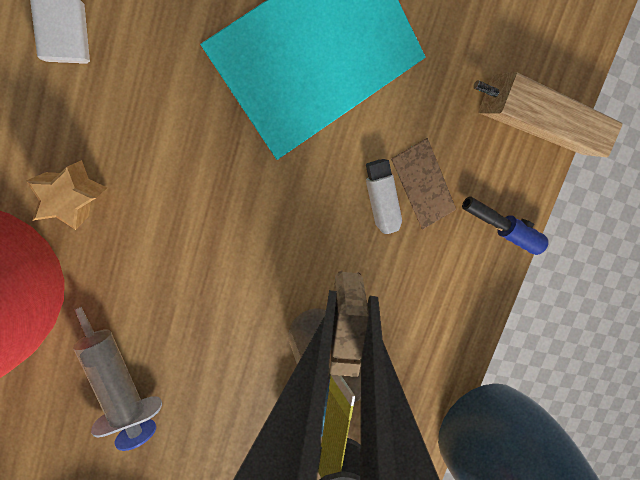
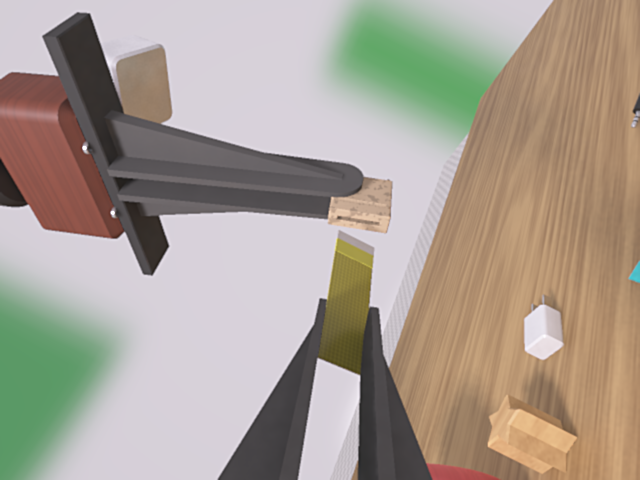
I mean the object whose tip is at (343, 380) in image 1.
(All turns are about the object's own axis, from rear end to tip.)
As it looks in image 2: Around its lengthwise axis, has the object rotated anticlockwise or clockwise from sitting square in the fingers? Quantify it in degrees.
24° clockwise

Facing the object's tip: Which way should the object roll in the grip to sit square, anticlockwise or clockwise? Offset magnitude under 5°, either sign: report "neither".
clockwise
